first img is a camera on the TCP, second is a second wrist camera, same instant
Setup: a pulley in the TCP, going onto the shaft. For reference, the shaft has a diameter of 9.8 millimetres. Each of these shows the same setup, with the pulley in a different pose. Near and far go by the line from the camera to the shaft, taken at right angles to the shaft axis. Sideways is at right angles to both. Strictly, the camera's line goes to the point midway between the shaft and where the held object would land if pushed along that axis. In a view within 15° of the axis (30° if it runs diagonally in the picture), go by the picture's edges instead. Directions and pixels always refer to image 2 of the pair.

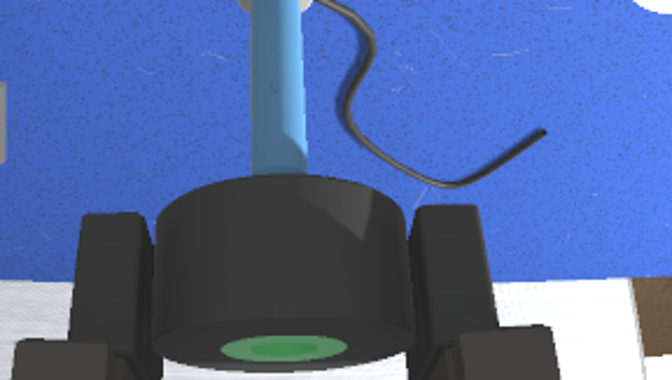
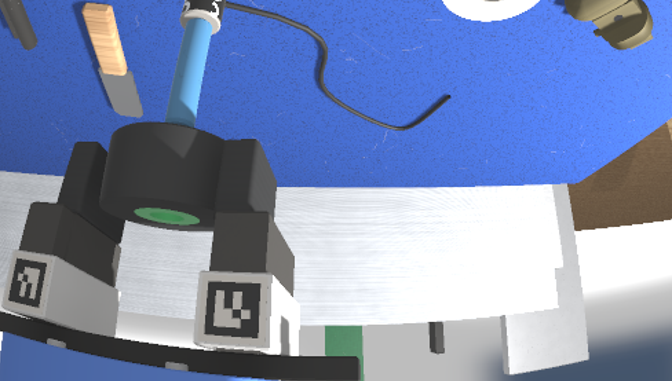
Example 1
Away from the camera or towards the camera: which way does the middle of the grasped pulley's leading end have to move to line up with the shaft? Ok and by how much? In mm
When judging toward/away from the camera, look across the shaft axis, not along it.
0 mm
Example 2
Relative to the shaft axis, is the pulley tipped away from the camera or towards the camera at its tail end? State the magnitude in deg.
0.0°
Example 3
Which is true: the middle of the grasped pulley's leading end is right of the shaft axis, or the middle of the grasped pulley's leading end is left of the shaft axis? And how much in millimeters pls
0 mm
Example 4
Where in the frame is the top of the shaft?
(179, 127)

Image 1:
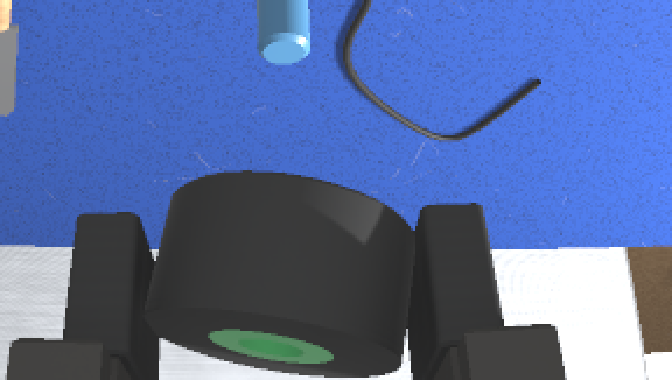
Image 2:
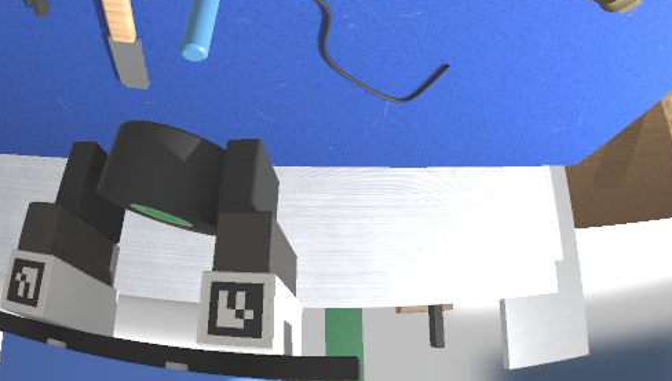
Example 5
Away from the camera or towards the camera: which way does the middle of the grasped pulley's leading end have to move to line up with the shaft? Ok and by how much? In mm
towards, 2 mm
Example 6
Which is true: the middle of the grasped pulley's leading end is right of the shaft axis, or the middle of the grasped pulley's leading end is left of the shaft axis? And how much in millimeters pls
right, 2 mm
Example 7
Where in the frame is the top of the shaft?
(193, 54)

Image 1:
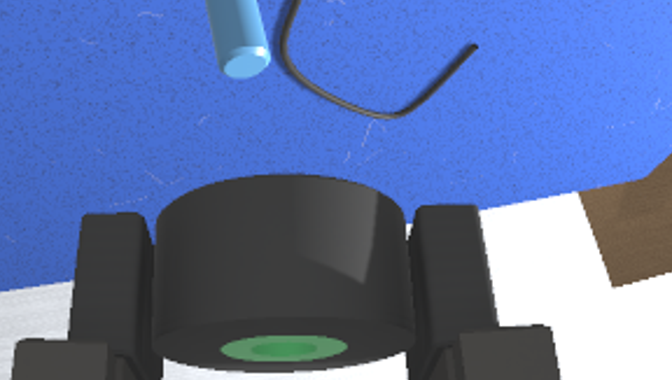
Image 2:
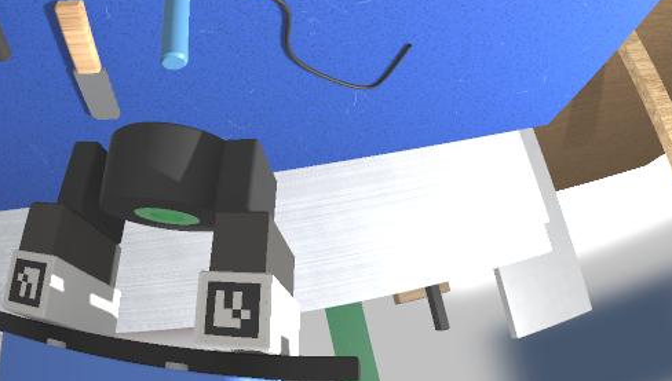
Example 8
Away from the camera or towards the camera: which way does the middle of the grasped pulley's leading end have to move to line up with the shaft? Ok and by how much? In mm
towards, 2 mm
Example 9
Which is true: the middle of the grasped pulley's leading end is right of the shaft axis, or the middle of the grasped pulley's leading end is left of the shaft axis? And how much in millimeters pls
right, 1 mm
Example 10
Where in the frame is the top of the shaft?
(173, 63)
